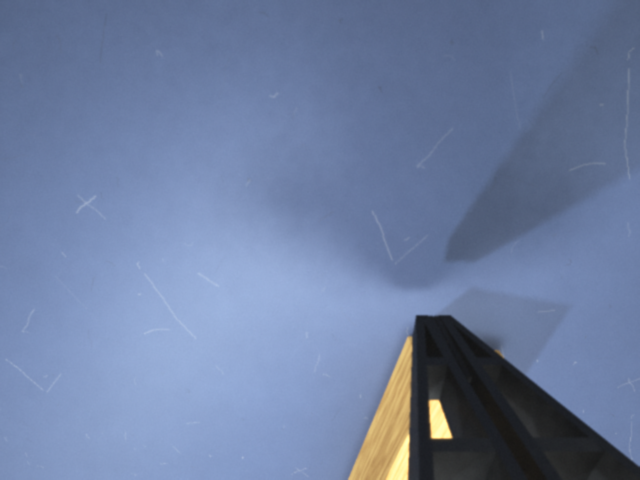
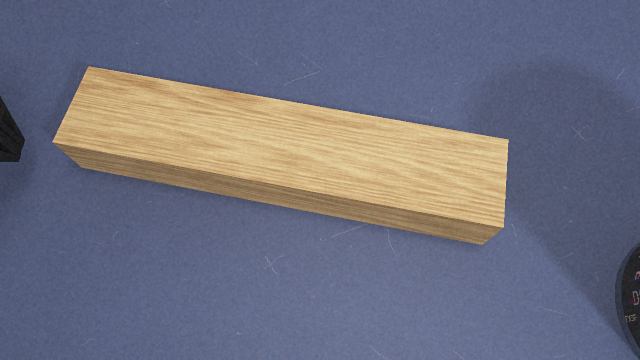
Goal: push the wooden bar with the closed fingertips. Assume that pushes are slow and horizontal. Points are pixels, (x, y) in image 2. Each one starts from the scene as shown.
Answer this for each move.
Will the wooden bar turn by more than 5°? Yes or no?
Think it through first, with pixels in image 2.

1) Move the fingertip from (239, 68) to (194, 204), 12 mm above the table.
Center of mass: (282, 154)
Looking along the push, its line passes 33 mm right of the center of mass.
Pushing on the right turns it counterclockwise.
Answer: Yes

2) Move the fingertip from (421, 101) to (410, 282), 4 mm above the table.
Center of mass: (282, 154)
Looking along the push, its line passes 63 mm left of the center of mass.
Pushing on the left turns it clockwise.
Answer: Yes

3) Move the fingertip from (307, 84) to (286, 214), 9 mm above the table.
Center of mass: (282, 154)
Looking along the push, its line passes 6 mm left of the center of mass.
Pushing on the left turns it clockwise.
Answer: Yes

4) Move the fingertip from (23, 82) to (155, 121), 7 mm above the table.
Center of mass: (282, 154)
Looking along the push, its line passes 1 mm left of the center of mass.
That leaves almost no lever to turn it.
Answer: No

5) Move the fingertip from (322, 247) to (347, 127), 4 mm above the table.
Center of mass: (282, 154)
Looking along the push, its line passes 26 mm right of the center of mass.
Pushing on the right turns it counterclockwise.
Answer: Yes

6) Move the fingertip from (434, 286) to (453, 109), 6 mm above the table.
Center of mass: (282, 154)
Looking along the push, its line passes 76 mm right of the center of mass.
Pushing on the right turns it counterclockwise.
Answer: Yes
